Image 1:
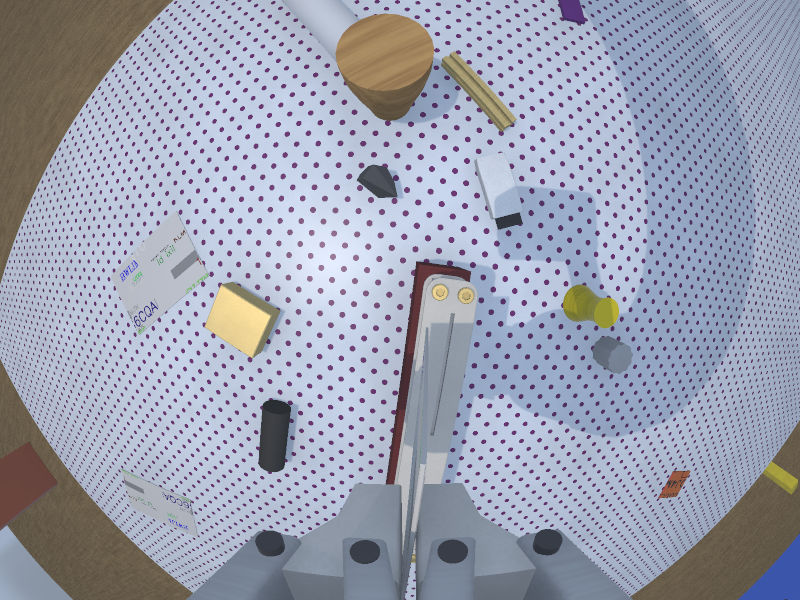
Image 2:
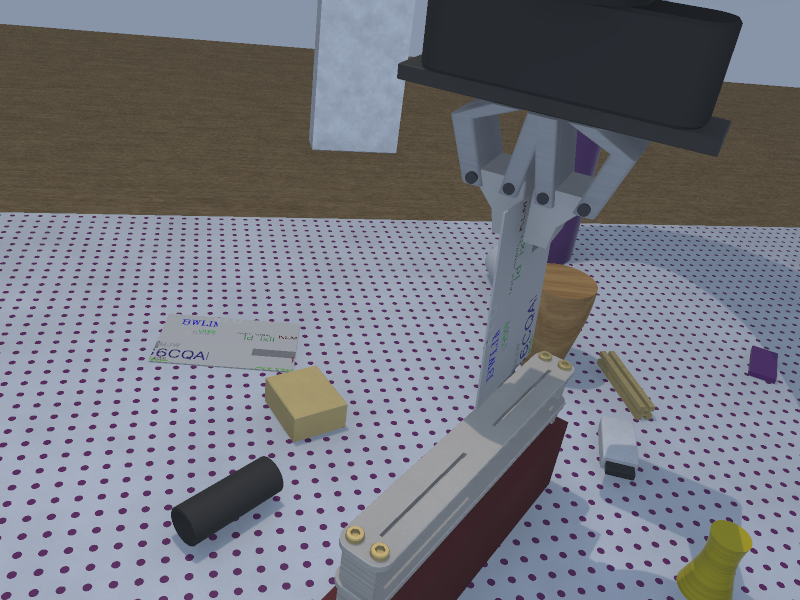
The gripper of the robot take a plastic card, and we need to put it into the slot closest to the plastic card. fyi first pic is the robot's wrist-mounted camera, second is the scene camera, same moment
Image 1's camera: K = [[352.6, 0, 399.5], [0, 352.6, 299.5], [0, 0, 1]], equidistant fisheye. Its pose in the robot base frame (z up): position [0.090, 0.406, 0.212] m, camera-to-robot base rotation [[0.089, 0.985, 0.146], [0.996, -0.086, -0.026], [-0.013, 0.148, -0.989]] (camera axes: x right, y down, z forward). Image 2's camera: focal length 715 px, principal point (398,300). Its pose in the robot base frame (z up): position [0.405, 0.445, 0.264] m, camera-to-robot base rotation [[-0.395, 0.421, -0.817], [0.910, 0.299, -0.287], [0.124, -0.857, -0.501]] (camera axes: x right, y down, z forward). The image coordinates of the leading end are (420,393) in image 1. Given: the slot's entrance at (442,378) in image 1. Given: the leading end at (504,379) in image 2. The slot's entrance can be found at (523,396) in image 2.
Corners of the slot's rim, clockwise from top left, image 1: (450,314), (454,315), (433,434), (430,434)
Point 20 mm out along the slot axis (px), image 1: (447,398)
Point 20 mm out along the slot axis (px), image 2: (533,359)
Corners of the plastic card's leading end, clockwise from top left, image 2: (527,354), (529,354), (478,408), (476,407)
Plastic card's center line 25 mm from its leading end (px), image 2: (512,330)
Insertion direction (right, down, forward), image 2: [-0.12, 0.86, 0.50]
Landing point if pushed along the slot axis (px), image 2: (501,392)
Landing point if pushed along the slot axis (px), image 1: (419,386)
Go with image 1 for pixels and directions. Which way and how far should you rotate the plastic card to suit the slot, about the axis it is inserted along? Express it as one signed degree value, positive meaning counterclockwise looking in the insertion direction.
-2.7°
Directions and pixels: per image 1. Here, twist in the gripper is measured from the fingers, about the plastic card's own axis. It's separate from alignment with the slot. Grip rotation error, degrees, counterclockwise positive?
-5.3°
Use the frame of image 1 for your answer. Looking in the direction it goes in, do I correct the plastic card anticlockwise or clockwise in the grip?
anticlockwise
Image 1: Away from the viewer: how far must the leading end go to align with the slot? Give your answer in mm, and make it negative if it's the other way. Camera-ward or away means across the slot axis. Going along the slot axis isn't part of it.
-2
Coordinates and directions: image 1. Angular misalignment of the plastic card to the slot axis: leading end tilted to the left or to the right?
Right
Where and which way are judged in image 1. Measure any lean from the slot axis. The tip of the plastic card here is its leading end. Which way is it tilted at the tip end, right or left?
right
